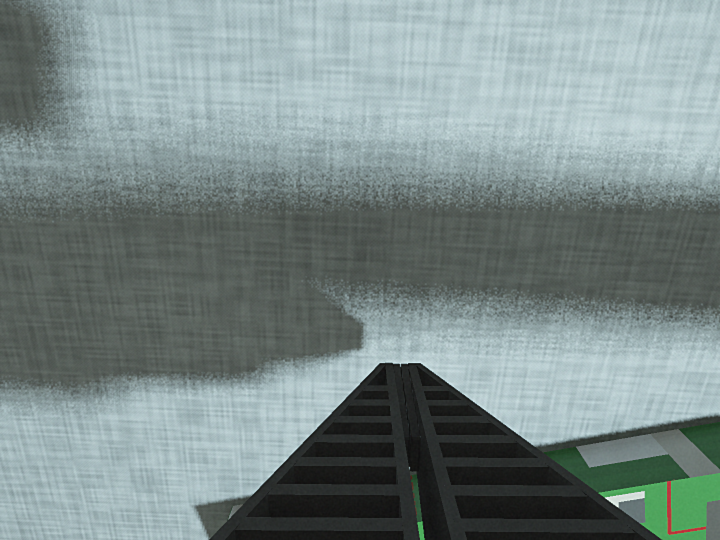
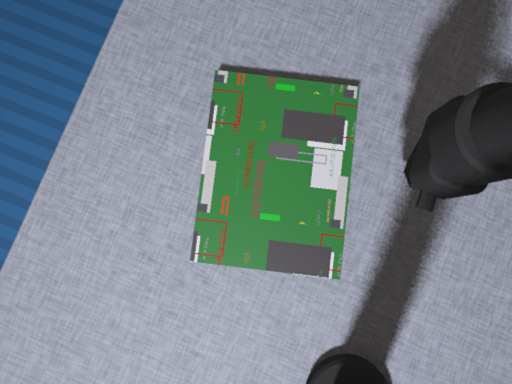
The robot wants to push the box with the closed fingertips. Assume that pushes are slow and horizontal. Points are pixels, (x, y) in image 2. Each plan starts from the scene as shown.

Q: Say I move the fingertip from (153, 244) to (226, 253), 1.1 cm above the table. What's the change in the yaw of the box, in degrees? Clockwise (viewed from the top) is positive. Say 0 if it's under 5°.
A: -15

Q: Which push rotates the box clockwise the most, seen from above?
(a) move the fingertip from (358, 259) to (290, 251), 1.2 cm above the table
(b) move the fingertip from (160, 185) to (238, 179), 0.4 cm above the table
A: (a)

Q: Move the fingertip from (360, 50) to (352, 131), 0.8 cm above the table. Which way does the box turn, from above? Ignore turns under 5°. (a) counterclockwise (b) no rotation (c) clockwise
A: c

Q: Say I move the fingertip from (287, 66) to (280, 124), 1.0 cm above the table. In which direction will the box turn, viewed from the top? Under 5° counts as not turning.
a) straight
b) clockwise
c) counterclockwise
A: a

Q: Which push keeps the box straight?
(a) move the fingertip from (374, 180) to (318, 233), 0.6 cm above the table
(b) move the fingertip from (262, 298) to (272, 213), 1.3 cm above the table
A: (b)
